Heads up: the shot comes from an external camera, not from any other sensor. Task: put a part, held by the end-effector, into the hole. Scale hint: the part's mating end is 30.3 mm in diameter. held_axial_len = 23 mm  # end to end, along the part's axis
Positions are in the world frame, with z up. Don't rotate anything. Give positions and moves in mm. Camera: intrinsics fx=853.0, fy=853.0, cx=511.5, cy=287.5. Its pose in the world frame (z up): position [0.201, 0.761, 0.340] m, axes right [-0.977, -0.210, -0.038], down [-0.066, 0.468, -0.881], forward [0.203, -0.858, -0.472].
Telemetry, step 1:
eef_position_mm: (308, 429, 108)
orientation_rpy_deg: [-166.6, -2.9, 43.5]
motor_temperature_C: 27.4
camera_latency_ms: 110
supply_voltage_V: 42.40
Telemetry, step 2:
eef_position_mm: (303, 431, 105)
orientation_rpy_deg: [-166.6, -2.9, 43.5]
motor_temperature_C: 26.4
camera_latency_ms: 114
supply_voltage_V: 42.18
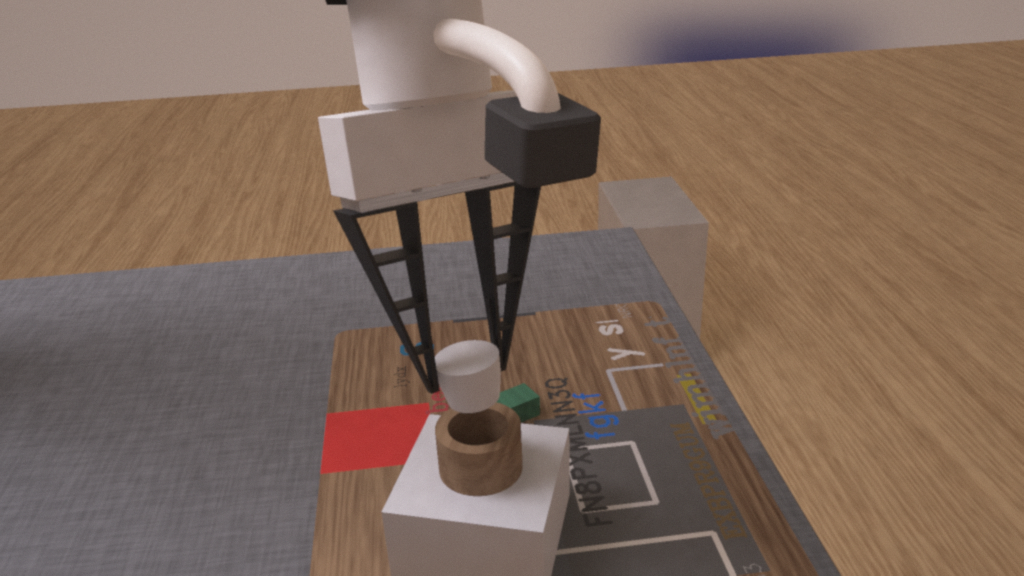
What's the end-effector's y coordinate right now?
431
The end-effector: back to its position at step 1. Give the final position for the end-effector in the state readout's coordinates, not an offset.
(308, 429, 108)
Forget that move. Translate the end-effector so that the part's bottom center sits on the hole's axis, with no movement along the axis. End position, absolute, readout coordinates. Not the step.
(303, 426, 105)
